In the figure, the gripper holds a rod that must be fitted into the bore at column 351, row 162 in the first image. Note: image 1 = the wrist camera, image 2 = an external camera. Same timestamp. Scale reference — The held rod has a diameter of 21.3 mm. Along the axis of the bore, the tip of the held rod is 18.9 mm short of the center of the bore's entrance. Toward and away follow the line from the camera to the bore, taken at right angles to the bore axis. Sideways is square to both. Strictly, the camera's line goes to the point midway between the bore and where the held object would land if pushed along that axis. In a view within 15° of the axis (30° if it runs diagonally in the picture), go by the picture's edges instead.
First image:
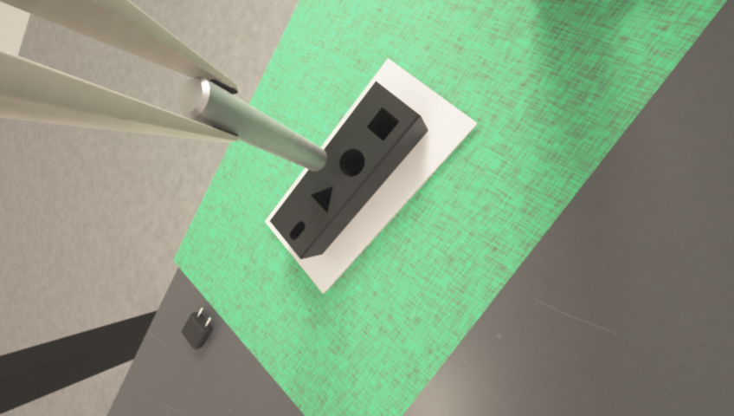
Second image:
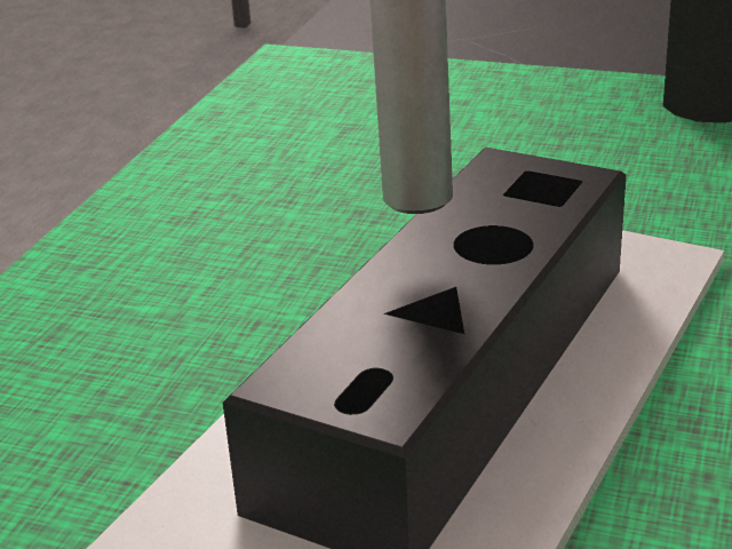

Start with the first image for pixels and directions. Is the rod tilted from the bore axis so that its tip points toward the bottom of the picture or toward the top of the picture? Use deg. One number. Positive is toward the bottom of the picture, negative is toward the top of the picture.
+4
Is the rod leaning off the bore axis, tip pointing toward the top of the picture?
no
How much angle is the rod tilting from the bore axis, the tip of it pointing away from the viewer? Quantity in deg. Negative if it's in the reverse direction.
-2
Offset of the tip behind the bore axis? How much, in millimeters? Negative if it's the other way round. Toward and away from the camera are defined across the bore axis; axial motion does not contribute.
+22.3
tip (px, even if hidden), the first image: [317, 159]
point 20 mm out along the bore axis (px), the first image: [341, 158]
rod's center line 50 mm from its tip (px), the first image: [277, 139]
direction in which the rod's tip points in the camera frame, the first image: [0.38, 0.11, 0.92]
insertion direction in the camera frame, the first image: [0.38, 0.04, 0.93]
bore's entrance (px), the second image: [493, 244]
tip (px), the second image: [418, 202]
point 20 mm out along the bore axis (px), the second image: [493, 187]
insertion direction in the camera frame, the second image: [0.05, 0.86, 0.51]
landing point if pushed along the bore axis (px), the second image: [419, 256]
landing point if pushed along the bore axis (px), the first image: [328, 164]
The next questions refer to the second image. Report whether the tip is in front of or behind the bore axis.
in front
